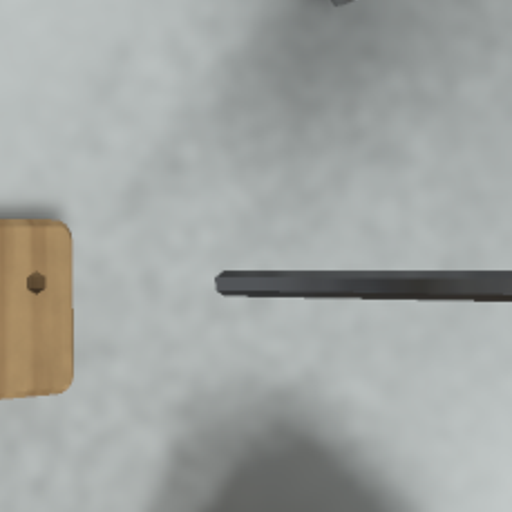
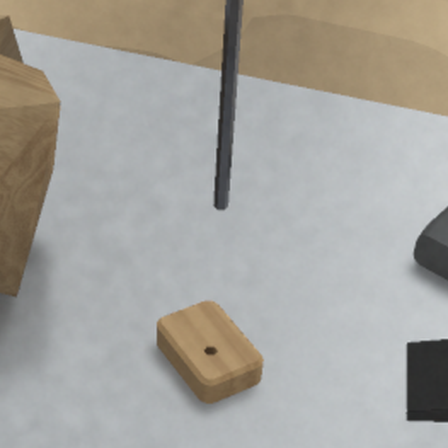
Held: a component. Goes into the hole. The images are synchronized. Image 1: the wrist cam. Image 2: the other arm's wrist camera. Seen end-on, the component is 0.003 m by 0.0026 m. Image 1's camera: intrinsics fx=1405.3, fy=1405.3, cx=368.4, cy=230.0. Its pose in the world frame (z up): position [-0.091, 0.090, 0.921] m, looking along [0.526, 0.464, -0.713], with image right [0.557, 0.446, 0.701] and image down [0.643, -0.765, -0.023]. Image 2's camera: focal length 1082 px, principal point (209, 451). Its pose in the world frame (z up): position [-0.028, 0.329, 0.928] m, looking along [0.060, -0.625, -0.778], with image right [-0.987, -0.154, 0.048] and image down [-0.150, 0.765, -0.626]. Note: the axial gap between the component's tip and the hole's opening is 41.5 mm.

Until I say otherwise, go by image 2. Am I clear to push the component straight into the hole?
Yes. It's lined up and straight, so push it straight in.
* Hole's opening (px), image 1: (36, 282)
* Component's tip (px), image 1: (223, 283)
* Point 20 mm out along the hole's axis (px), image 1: (118, 283)
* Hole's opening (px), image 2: (210, 350)
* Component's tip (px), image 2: (220, 206)
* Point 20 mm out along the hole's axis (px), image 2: (215, 286)
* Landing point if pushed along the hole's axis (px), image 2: (210, 350)
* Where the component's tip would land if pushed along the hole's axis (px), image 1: (36, 282)
